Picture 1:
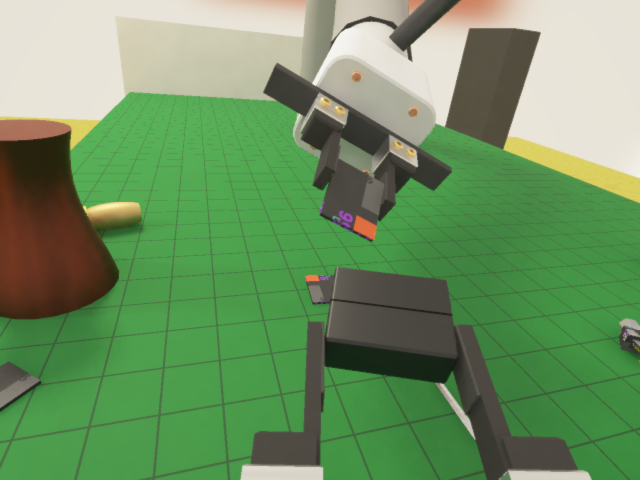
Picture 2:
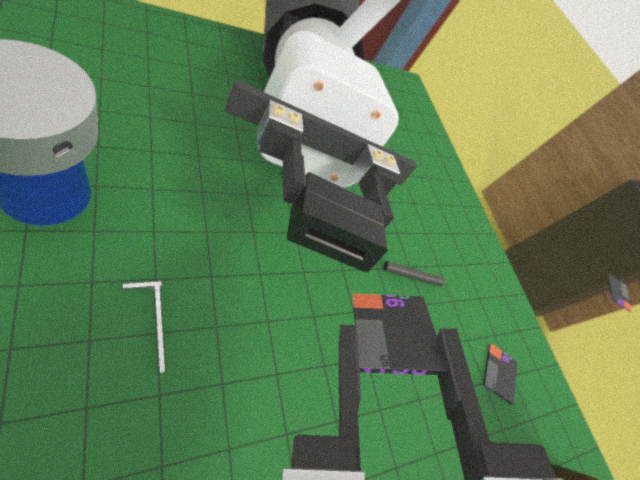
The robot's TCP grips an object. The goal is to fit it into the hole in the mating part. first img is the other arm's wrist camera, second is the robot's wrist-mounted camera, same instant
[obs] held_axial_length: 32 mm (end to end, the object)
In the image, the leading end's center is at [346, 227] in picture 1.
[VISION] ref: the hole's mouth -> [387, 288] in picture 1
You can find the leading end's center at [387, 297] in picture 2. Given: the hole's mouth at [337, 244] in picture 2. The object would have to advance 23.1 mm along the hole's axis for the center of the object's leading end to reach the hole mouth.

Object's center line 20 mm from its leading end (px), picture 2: [396, 339]

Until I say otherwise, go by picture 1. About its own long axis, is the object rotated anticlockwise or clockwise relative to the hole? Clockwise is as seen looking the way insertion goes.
Anticlockwise

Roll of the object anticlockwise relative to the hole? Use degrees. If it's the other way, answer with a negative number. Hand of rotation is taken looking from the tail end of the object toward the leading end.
+27
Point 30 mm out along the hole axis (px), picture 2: [336, 306]
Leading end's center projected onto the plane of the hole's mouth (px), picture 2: [382, 250]
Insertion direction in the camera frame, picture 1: [-0.14, 0.64, -0.75]
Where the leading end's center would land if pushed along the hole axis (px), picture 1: [340, 271]
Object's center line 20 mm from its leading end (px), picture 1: [355, 191]

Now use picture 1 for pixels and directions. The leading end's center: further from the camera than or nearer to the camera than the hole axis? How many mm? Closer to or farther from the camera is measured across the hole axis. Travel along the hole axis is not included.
6.8 mm nearer

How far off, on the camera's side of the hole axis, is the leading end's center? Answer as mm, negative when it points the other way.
+6.8

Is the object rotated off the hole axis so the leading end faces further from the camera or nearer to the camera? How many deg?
11° further

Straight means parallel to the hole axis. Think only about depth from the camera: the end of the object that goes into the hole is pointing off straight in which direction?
Away from the camera
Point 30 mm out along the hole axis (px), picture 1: [387, 232]
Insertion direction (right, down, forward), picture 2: [0.04, -0.65, 0.76]
